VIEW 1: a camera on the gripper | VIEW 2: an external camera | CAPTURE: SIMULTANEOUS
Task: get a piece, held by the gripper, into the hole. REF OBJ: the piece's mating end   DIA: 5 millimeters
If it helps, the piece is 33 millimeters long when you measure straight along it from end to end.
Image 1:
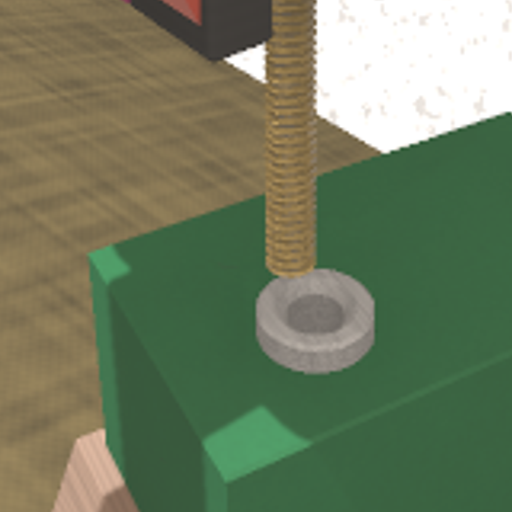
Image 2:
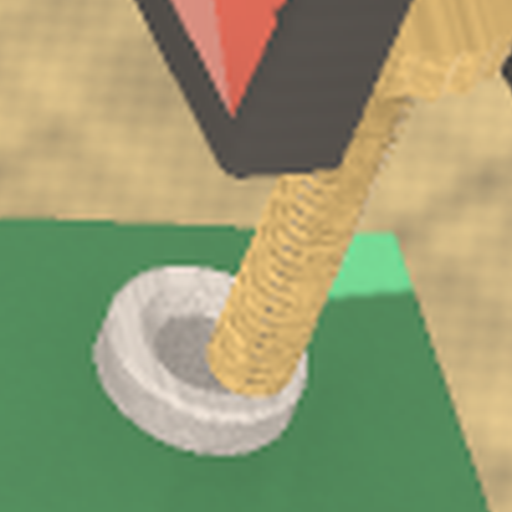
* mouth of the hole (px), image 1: (315, 304)
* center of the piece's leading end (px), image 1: (290, 264)
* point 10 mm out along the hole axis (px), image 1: (314, 218)
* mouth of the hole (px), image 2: (210, 338)
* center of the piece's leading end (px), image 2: (249, 362)
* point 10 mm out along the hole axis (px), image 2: (266, 209)
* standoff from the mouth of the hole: 2.3 mm
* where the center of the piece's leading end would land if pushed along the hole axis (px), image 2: (236, 391)
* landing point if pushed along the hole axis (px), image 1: (290, 283)

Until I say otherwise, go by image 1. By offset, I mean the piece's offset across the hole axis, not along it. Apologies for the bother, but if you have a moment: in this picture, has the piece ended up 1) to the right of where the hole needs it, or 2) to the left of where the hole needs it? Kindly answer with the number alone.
2

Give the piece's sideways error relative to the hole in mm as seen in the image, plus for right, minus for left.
-2.3 mm

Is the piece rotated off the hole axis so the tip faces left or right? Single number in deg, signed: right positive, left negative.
-0.6

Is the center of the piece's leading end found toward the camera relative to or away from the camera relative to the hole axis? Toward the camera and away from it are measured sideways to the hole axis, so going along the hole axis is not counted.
away

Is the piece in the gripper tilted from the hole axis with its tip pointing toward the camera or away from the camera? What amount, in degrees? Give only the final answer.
toward, 7.3°
